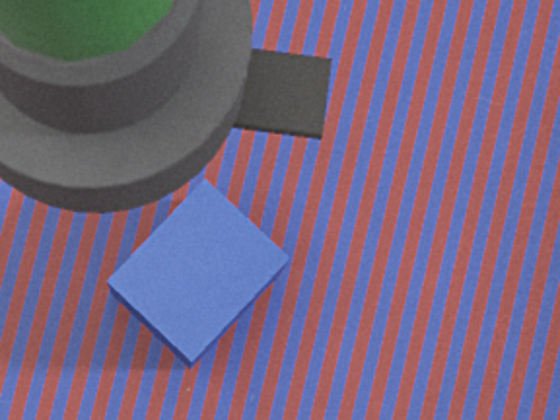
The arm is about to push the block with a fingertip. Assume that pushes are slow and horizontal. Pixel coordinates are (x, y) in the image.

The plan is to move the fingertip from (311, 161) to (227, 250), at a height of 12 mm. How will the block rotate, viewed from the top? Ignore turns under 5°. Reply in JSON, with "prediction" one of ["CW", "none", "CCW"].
{"prediction": "none"}
